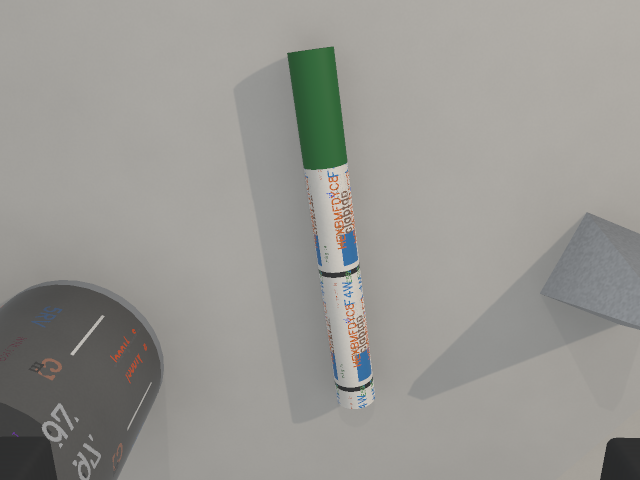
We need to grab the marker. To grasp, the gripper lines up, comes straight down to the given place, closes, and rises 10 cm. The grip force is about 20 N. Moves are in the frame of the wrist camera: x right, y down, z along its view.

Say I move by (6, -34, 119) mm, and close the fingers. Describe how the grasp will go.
It's held firmly, and lifts cleanly.

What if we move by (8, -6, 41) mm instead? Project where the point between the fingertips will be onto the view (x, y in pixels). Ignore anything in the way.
(356, 384)

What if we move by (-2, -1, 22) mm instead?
(316, 429)

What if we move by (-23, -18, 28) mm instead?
(227, 346)

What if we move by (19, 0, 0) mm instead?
(428, 473)

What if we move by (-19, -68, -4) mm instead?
(223, 103)

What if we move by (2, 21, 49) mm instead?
(331, 479)
